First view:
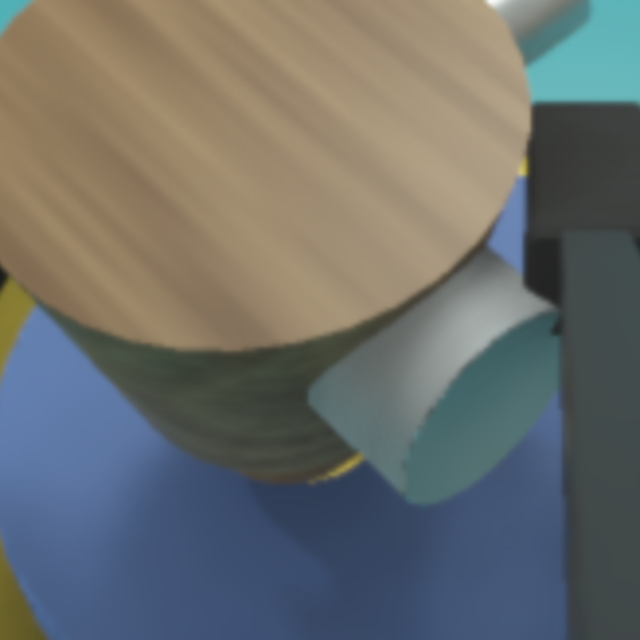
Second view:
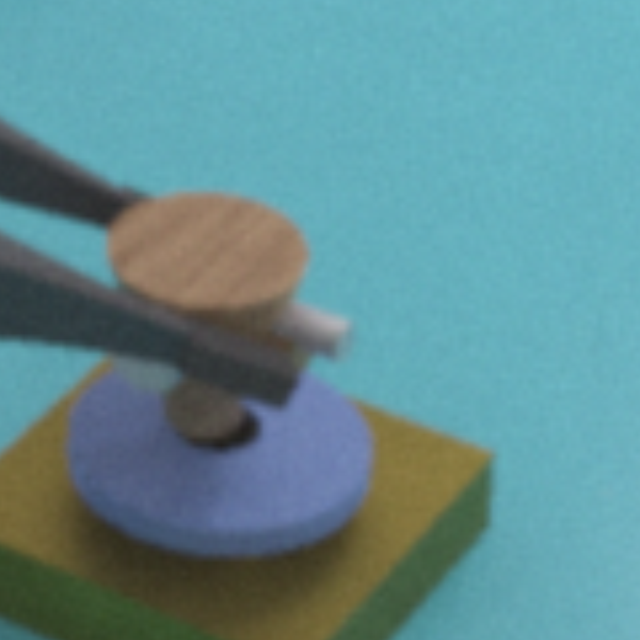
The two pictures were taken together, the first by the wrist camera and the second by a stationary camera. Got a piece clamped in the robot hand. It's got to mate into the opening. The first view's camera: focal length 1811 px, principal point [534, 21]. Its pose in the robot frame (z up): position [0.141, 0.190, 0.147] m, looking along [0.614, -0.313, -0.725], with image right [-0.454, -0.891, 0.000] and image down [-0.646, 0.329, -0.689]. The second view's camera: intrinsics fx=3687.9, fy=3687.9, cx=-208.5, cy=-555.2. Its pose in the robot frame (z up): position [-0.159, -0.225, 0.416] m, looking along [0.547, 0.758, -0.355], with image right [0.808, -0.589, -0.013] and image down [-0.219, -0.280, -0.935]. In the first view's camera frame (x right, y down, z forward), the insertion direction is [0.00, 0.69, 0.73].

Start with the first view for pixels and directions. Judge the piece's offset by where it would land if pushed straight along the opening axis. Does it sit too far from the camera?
No.
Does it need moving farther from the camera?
Yes.
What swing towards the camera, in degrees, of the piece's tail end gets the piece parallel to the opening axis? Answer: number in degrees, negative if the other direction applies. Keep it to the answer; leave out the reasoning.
-1
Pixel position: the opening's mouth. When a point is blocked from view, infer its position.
[299, 391]
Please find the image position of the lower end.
[292, 405]
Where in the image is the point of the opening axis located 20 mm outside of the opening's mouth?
[272, 234]
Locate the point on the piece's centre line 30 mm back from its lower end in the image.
[254, 153]
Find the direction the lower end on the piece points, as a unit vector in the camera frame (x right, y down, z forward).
[-0.02, 0.68, 0.73]
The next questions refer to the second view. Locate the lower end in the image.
[202, 414]
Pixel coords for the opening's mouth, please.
[217, 425]
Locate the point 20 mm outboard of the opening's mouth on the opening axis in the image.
[220, 327]
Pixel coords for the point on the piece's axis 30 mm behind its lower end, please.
[206, 269]
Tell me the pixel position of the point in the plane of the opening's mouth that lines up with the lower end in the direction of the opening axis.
[202, 426]
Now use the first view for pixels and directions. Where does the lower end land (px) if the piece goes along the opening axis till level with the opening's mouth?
[295, 421]
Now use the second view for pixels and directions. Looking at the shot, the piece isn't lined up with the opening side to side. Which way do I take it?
Right
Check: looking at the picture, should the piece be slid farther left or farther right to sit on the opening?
Farther right
